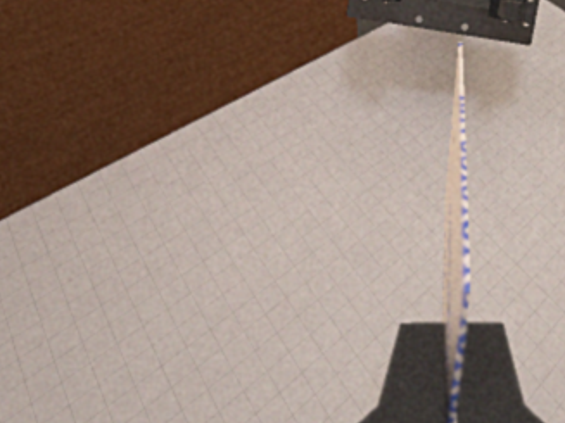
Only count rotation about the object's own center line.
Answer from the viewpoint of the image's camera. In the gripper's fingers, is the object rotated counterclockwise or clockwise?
Clockwise
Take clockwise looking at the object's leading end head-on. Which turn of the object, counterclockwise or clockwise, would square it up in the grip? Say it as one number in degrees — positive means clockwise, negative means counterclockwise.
4.2
